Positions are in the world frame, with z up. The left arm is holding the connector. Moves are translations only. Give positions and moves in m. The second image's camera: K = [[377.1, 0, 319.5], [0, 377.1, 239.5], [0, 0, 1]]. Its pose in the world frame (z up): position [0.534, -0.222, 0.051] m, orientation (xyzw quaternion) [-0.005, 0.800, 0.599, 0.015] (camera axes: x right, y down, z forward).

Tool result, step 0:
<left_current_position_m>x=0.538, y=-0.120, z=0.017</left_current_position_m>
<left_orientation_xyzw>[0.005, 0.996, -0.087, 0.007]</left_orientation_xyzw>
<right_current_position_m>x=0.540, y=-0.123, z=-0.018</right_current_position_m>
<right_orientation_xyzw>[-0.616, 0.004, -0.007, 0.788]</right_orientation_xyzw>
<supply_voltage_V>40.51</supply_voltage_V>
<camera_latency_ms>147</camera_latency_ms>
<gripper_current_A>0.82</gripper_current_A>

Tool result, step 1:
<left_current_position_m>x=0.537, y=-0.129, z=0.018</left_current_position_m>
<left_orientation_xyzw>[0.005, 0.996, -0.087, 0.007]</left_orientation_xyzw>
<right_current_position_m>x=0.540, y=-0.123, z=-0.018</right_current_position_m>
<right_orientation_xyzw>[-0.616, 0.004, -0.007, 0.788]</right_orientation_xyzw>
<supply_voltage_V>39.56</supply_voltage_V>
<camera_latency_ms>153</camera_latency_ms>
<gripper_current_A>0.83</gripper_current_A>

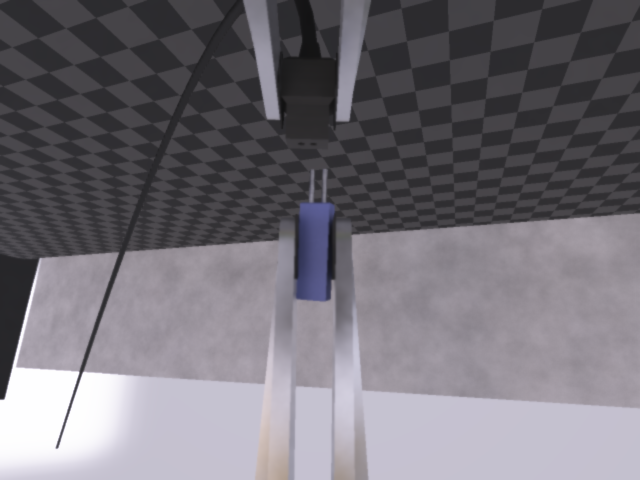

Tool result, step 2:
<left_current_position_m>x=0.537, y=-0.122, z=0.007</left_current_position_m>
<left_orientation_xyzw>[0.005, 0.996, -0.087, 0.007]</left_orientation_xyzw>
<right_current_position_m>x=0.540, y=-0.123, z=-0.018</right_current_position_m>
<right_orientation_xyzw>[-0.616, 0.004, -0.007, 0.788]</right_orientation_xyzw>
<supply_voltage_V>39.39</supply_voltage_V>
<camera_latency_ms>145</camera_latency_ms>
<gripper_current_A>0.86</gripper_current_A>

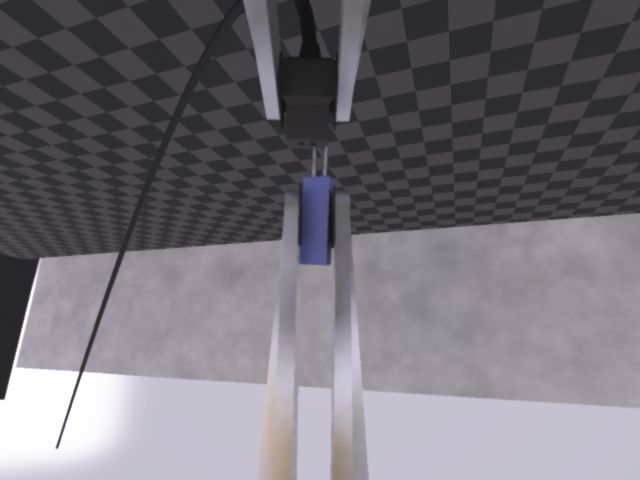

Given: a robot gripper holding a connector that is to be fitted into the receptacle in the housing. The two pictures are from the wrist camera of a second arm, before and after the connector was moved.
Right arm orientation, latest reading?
[-0.616, 0.004, -0.007, 0.788]

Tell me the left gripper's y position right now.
-0.122

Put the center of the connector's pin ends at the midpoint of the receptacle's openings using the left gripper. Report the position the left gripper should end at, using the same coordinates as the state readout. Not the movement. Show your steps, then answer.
Now at x=0.537, y=-0.122, z=0.007
Move by x=0.004, y=-0.001, z=-0.001
x: 0.537 + 0.004 = 0.541
y: -0.122 - 0.001 = -0.123
z: 0.007 - 0.001 = 0.006
So: x=0.541, y=-0.123, z=0.006
